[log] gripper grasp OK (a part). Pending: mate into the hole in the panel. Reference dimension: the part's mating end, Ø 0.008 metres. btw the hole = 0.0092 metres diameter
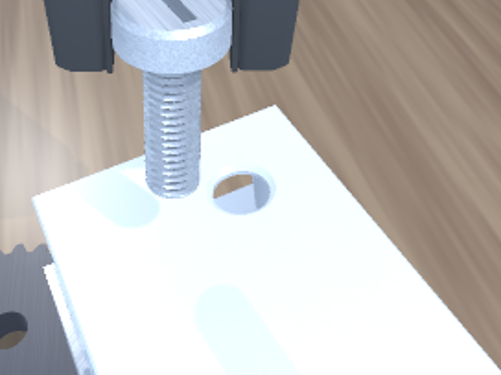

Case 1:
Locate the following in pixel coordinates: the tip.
(172, 180)

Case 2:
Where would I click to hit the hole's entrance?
(240, 188)

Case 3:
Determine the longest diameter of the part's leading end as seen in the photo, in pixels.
54

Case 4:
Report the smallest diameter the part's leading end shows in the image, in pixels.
38

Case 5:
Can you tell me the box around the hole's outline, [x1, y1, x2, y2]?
[211, 167, 269, 210]

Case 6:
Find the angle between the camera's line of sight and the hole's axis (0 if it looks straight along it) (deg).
43.7

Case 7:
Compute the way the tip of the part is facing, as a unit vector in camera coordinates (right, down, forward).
[0.02, 0.86, 0.51]

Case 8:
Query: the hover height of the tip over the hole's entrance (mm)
11.5

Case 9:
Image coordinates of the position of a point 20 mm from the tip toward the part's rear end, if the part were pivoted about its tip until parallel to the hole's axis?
(153, 71)

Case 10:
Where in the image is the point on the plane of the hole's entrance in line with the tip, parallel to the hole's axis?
(182, 234)

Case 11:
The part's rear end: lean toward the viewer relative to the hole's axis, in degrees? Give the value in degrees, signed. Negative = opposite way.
-1.4

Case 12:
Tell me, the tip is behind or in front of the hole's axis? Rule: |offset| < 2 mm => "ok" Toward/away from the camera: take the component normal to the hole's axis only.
In front

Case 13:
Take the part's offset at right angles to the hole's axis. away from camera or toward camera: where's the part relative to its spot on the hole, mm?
toward camera, 7.7 mm

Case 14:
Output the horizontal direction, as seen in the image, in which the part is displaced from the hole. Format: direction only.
left

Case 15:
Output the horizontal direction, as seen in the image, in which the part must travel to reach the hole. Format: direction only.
right

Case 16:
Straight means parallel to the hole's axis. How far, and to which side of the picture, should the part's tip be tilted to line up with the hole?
7.1° to the right

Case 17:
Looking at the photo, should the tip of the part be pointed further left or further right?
It should be pointed further right.
